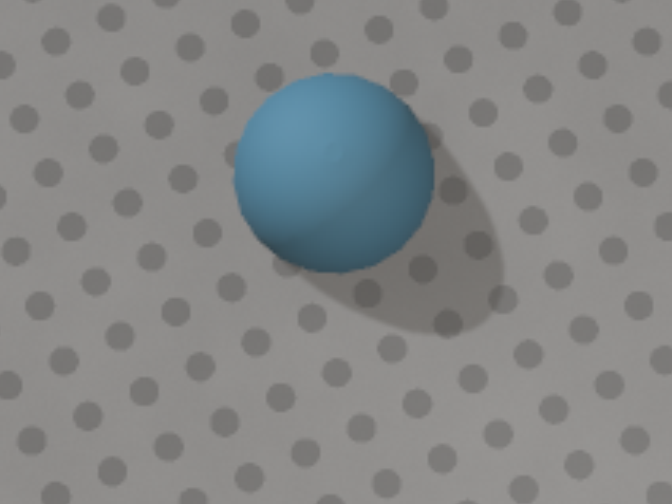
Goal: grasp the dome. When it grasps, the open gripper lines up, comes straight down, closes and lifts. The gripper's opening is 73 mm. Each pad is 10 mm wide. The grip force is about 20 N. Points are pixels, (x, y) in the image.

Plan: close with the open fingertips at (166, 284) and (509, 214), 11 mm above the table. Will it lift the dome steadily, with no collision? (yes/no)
no
